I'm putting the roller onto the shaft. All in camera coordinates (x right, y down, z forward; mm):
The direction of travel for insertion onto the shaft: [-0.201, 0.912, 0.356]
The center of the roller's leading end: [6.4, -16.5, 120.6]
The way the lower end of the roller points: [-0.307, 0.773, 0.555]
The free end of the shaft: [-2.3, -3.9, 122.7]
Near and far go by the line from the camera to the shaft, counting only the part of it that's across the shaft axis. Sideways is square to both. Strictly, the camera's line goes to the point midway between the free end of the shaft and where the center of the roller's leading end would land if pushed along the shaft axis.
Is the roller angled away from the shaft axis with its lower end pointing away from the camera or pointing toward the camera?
away
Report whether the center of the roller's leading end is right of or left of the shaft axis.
right
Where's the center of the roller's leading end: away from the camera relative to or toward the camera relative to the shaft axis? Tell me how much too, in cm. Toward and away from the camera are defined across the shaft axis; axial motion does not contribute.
0.31 cm away
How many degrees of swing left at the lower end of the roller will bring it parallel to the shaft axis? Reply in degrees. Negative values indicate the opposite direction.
-8
